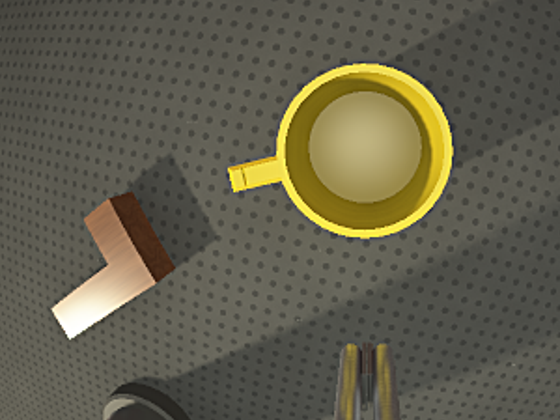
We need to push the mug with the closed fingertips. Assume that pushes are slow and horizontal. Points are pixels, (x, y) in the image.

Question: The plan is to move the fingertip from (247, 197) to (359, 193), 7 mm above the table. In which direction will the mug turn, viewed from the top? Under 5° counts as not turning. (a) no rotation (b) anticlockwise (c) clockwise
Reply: b
